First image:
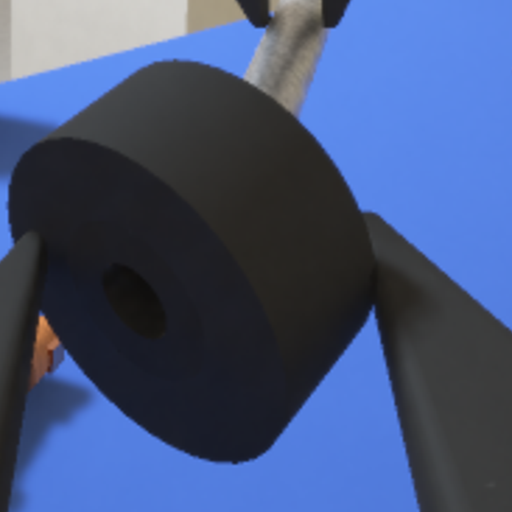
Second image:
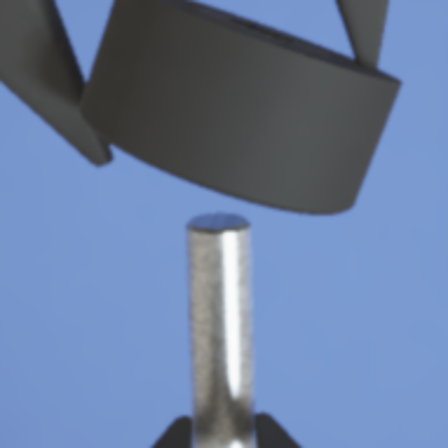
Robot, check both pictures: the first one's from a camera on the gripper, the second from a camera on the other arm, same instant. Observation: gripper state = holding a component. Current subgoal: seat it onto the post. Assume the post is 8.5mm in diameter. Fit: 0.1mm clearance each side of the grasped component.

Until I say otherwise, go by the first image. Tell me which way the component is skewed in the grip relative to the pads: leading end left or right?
right
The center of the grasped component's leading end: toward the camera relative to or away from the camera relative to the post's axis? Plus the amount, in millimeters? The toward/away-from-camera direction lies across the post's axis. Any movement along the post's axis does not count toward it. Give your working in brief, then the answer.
The first image: leading end at (234, 204), post at (249, 149)
The second image: leading end at (215, 156), post at (217, 220)
Let g be the gap along the axis, d the offset away from the first image's camera, and s the offset to the right in the first image
s ≈ 0.7 mm
In the first image it looks 6.3 mm out along the axis: 0.64 g + 0.77 d = 6.3
In the second image it looks 8.2 mm out along the axis: 0.96 g + 0.24 d + 0.12 s = 8.2
Solving: g = 8.1 mm, d = 1.5 mm
=> away, 1.5 mm
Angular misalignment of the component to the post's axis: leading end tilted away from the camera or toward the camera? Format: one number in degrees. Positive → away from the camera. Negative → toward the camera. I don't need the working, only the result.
-8
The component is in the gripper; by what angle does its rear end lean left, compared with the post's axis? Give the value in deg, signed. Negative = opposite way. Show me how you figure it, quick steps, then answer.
Leading end at (234, 204)
10 mm back along its center line: (178, 258)
If it were straight, that would be at (208, 267)
The difference has a component of 31.8 px left
At about 9.58 px/mm, that's 31.8 / 9.58 = 3.3 mm
Its rear end leans asin(3.3 / 10) = 19° that way, so its leading end points right
=> +19
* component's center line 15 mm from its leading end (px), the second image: (255, 47)
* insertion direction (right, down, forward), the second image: [0.03, 0.99, 0.16]
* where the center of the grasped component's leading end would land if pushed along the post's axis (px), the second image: (217, 216)
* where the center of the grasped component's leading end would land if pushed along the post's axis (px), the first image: (251, 161)
